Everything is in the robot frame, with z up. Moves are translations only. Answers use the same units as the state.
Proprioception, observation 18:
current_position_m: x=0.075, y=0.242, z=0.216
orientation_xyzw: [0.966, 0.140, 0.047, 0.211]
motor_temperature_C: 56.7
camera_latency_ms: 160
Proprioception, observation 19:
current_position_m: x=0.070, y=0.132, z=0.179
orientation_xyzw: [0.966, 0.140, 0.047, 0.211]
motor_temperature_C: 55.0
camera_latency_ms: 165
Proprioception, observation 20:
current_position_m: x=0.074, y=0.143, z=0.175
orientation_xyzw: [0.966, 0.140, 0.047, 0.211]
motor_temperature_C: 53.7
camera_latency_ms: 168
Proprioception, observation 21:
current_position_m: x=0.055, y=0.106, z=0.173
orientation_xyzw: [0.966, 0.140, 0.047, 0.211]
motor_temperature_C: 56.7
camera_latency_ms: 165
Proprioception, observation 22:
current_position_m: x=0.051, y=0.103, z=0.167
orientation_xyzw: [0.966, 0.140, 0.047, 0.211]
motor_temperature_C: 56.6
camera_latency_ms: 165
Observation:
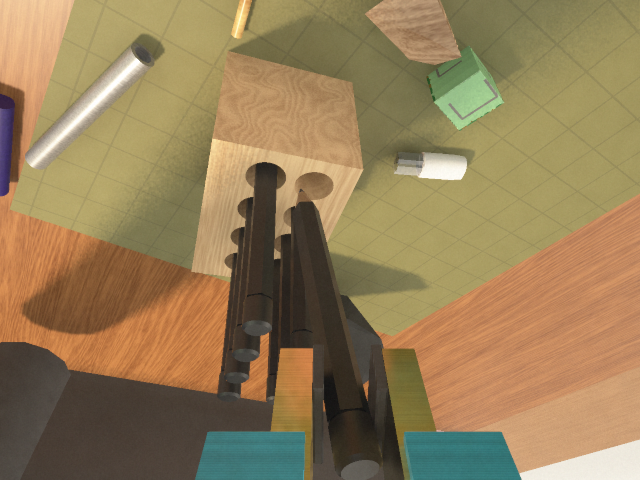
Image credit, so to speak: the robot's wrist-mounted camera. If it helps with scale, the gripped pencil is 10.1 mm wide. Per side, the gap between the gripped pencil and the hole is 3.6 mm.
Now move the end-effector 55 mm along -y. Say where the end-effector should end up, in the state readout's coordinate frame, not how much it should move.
x=0.051, y=0.048, z=0.167
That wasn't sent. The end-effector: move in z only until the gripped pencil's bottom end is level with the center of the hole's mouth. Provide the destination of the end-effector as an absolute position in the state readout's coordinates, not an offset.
x=0.051, y=0.103, z=0.154
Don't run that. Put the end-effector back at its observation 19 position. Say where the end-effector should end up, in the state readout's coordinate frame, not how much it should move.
x=0.070, y=0.132, z=0.179
